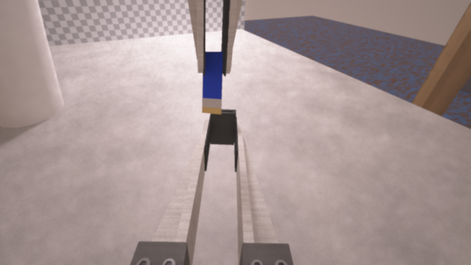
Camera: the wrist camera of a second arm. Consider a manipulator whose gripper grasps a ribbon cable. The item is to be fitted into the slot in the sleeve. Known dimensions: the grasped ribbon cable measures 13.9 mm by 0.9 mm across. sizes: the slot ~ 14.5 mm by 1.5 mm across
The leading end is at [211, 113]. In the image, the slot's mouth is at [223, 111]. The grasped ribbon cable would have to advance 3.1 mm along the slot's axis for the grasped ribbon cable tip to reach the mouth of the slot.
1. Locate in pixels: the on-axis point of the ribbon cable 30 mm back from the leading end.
[212, 67]
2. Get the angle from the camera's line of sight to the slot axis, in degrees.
59 degrees
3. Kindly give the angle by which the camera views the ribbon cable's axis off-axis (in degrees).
83 degrees
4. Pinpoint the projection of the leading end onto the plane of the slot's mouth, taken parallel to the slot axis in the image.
[211, 117]
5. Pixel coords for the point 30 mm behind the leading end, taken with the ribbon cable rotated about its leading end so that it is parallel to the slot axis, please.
[211, 70]
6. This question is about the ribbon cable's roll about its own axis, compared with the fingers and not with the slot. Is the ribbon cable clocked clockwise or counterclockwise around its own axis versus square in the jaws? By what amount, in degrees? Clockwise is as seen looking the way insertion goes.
clockwise, 28 degrees
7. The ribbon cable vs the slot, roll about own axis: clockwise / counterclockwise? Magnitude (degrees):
clockwise, 19 degrees
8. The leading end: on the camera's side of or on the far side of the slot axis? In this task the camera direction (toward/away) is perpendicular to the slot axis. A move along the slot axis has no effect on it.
camera's side
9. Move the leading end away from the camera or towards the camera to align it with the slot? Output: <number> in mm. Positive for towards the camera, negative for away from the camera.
-9
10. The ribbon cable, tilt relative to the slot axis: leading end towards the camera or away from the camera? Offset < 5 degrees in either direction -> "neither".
towards
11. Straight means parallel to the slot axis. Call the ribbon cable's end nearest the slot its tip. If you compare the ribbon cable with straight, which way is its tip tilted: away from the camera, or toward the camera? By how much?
Toward the camera, 25 degrees
